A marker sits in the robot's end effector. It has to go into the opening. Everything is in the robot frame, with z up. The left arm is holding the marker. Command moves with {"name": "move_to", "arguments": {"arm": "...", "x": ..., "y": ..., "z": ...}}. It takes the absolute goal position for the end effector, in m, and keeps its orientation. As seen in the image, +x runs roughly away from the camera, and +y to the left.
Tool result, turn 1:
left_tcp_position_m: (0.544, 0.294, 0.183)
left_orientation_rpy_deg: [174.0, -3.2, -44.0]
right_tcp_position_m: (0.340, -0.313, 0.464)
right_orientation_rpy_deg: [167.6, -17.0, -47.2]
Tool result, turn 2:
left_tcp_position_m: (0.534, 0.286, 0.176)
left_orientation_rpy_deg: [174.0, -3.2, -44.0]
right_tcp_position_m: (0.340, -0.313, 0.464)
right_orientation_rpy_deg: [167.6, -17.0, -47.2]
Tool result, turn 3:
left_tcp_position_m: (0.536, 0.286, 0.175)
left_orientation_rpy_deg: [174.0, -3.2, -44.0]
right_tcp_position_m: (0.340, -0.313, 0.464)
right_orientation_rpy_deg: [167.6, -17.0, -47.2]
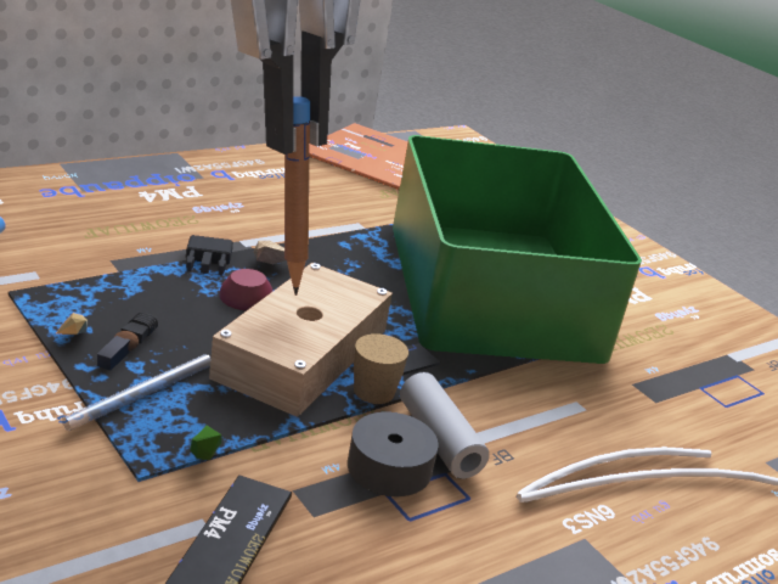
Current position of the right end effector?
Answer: (0.340, -0.313, 0.464)

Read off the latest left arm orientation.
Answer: [174.0, -3.2, -44.0]
